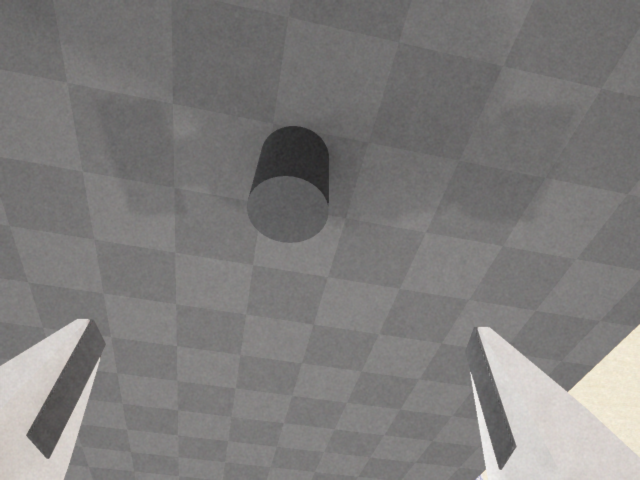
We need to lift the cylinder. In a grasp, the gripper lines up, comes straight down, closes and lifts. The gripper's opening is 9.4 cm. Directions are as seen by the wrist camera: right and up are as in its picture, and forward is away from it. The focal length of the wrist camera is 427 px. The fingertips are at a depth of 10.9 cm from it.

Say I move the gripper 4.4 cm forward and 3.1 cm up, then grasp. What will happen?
It slips out as the fingers close.

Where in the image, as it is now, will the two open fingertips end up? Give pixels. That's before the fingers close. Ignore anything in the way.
(163, 219) and (426, 224)

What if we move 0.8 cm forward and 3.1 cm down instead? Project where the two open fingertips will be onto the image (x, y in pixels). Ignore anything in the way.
(115, 438) and (458, 446)

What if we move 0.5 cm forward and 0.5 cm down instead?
(110, 344) and (462, 352)

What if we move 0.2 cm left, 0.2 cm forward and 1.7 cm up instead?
(95, 266) and (457, 273)

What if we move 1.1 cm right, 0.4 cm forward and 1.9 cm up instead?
(151, 255) and (507, 262)

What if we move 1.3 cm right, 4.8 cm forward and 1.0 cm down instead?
(203, 331) and (459, 337)
